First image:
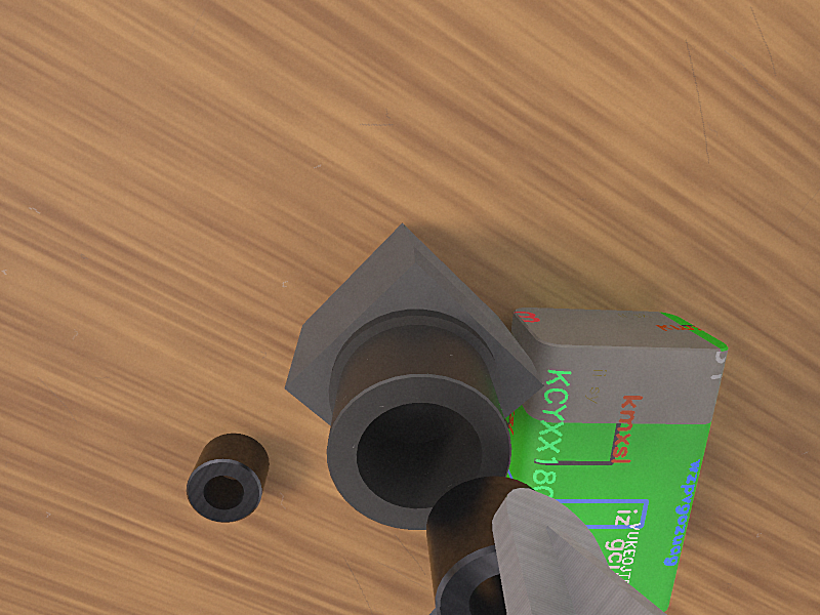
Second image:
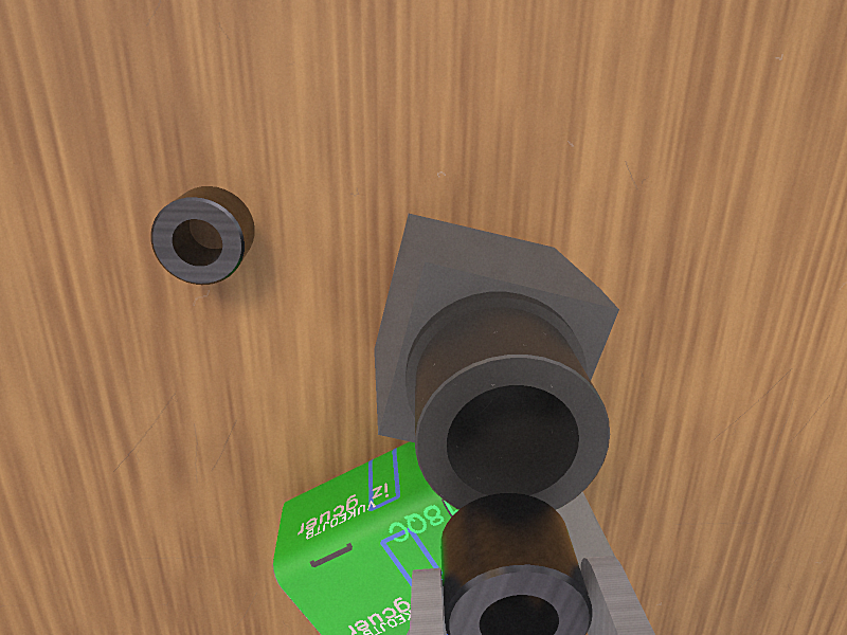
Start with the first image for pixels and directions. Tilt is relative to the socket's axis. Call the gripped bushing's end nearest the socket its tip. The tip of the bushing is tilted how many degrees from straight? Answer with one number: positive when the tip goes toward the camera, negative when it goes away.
+2°

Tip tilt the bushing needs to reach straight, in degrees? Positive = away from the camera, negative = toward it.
+2°

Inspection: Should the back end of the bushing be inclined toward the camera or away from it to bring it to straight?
The back end should be inclined 2° toward the camera.

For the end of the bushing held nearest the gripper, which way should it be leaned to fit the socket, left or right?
left

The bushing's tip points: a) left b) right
a

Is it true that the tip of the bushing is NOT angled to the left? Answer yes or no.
no

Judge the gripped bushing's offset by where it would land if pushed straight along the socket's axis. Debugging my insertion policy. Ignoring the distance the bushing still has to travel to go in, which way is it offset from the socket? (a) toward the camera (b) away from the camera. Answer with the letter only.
b

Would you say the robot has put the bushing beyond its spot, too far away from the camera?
Yes

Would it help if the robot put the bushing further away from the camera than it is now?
No

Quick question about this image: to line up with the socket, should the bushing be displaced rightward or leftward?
It should be displaced leftward.

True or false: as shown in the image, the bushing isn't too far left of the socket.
True
